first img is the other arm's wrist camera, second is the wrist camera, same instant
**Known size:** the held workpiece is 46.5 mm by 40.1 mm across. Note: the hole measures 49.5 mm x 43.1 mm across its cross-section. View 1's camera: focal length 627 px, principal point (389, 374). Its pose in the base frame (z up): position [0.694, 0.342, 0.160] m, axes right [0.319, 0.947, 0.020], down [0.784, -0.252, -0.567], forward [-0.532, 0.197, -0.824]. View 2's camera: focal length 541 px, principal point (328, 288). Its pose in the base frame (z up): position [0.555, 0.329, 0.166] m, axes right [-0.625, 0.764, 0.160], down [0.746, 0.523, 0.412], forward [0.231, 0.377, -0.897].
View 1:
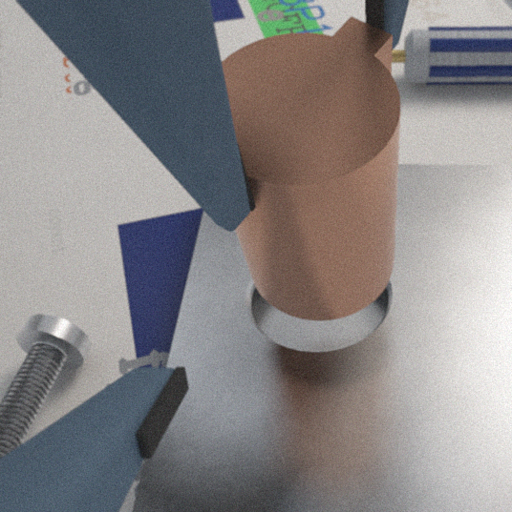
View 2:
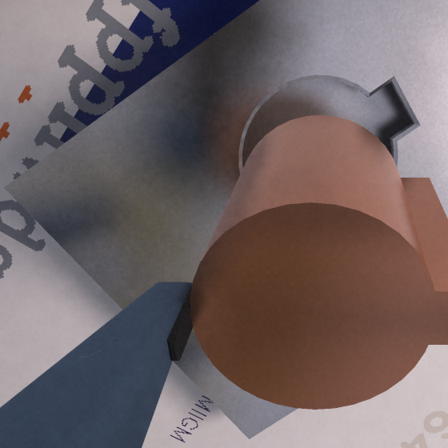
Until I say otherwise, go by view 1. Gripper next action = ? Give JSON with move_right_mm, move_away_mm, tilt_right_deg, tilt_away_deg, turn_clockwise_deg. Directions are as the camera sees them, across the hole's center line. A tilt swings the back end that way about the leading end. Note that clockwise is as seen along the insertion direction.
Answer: {"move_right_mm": -1.8, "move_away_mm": 5.3, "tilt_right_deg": 2, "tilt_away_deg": 11, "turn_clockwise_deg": -32}
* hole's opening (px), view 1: (319, 293)
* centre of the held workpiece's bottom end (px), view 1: (321, 256)
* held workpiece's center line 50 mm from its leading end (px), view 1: (301, 118)
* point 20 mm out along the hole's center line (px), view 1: (314, 245)
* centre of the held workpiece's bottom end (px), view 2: (320, 197)
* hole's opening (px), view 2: (320, 161)
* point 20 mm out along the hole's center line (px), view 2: (332, 177)
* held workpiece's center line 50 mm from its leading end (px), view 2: (314, 305)
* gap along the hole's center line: 20.5 mm
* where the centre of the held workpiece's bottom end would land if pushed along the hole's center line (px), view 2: (310, 178)
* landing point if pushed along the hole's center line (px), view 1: (326, 305)
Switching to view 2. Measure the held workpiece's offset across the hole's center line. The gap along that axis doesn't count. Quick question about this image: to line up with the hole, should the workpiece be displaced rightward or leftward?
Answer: It should be displaced rightward.
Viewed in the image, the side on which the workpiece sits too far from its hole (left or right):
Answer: Left
